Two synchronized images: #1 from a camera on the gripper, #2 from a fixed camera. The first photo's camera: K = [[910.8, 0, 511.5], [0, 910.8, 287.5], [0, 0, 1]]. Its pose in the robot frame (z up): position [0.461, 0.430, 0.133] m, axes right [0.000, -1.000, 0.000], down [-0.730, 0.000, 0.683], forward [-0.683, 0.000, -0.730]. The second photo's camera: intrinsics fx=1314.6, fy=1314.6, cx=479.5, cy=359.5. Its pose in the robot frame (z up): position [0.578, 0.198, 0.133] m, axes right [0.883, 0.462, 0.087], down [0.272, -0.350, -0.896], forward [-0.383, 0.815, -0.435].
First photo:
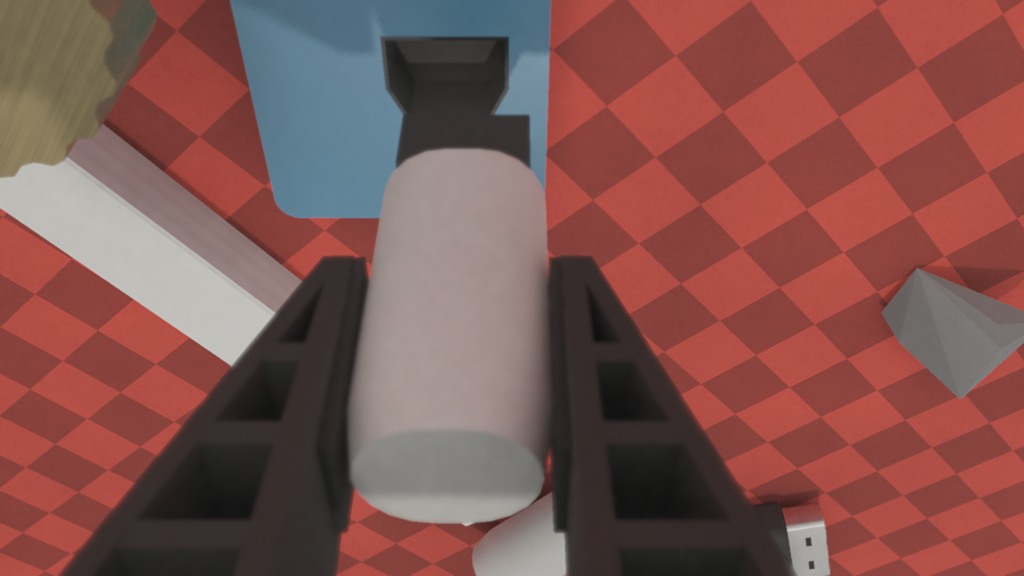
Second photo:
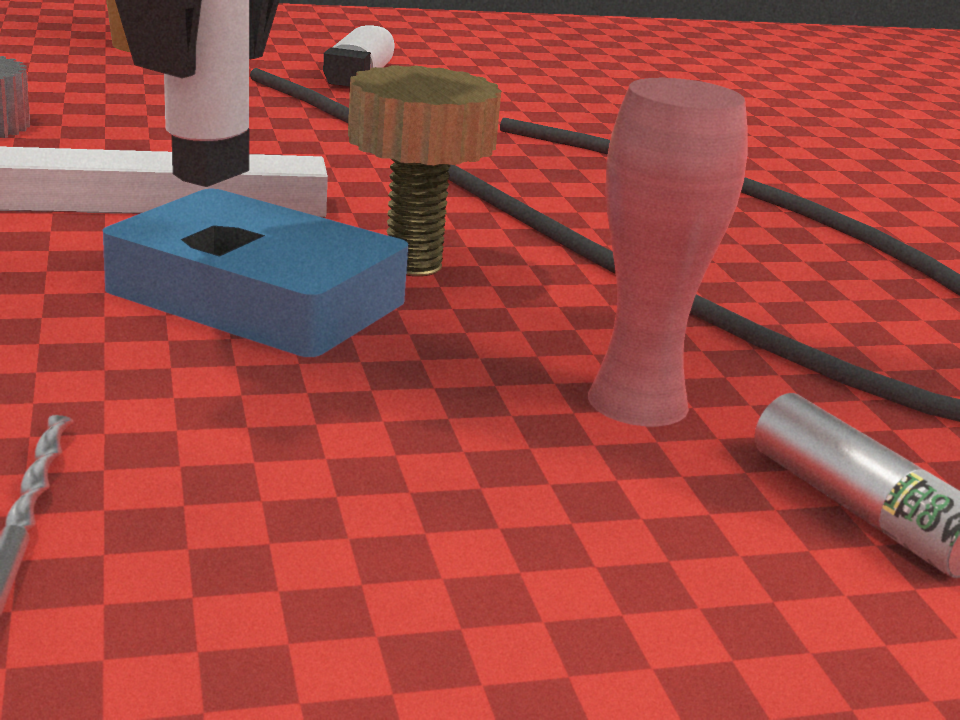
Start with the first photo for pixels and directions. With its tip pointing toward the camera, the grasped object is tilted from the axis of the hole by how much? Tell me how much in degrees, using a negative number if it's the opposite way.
+1

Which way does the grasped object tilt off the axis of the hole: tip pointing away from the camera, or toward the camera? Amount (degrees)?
1° toward

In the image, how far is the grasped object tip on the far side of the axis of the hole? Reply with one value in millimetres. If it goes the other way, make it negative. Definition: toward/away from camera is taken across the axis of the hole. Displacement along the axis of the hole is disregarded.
0

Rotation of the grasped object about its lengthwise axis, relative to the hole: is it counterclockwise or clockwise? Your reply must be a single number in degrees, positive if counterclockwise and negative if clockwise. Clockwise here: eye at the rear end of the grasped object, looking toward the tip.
0

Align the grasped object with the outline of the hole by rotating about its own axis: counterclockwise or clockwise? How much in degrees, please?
0°
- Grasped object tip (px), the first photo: (468, 151)
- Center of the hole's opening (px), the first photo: (446, 80)
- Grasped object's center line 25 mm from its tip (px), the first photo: (459, 281)
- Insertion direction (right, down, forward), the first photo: [0.00, -0.68, 0.73]
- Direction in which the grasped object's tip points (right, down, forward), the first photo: [0.00, -0.69, 0.72]
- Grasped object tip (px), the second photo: (208, 174)
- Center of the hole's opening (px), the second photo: (219, 239)
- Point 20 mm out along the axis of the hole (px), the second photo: (220, 159)
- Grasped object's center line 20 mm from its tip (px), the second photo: (207, 89)
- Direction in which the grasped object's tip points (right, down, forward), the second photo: [-0.07, 0.90, 0.43]
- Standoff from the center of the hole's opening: 17 mm
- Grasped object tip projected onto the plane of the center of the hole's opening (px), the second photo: (208, 242)
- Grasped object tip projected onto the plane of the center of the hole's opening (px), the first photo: (472, 83)
